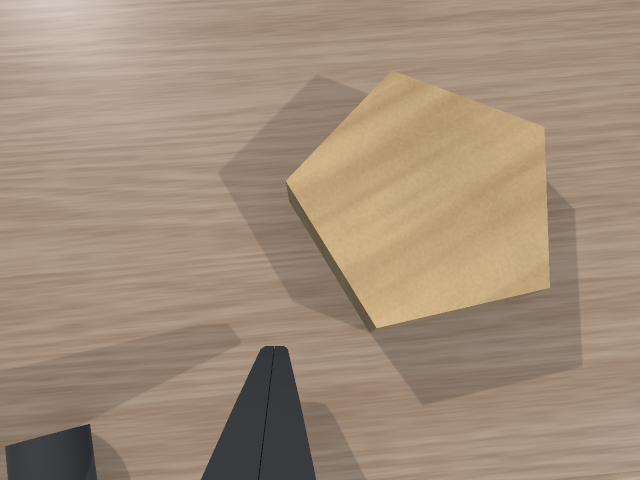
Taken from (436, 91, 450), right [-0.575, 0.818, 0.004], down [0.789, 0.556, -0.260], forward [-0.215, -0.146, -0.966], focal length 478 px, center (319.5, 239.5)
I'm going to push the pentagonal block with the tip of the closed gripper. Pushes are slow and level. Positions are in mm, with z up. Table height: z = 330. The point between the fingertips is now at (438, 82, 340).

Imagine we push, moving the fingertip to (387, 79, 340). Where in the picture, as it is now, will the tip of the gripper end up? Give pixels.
(389, 171)

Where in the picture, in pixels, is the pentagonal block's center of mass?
(422, 203)

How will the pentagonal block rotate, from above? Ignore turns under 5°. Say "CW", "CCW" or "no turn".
CW
